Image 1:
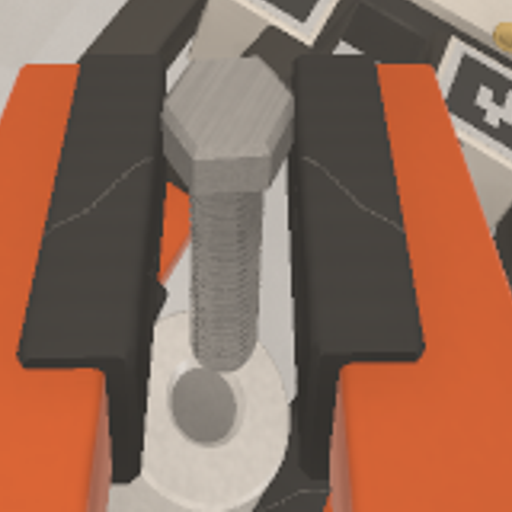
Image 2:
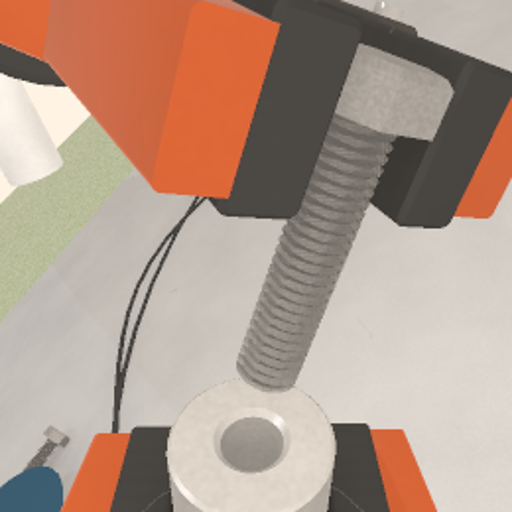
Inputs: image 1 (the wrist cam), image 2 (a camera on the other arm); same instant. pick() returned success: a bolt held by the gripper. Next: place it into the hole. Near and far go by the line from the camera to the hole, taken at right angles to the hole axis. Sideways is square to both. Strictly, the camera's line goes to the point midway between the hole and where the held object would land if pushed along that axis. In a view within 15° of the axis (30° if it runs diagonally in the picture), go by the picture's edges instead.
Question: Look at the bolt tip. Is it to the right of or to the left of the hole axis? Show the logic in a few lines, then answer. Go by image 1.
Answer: Tip at (223, 340), hole at (206, 399)
Gap along the axis ≈ 9.0 mm
Pushed straight in, it lands at (193, 396)
Its miss has a component of 13.2 px to the left
Scale that way ≈ 11.32 px/mm
Offset = 13.2 / 11.32 = 1.2 mm
So: left
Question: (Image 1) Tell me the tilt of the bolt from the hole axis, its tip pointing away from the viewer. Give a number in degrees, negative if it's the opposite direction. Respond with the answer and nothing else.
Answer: 8
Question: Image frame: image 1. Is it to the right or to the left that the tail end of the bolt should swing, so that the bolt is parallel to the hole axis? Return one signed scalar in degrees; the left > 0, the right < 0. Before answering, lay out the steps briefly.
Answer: Tip at (223, 340)
20 mm back along its center line: (227, 184)
If it were straight, that would be at (302, 194)
The difference has a component of 70.1 px to the left
At about 12.98 px/mm, that's 70.1 / 12.98 = 5.4 mm
Its tail end leans asin(5.4 / 20) = 16° that way, so its tip points to the right
So: -16
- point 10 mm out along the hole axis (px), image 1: (240, 337)
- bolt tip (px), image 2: (265, 371)
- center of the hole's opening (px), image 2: (252, 438)
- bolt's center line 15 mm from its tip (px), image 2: (319, 230)
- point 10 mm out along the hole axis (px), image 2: (253, 367)
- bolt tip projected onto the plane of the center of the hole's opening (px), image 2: (264, 434)
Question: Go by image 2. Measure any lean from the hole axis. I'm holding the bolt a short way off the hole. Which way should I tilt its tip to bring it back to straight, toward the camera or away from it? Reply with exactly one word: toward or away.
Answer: away
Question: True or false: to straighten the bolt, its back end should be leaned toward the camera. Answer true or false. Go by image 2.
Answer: true
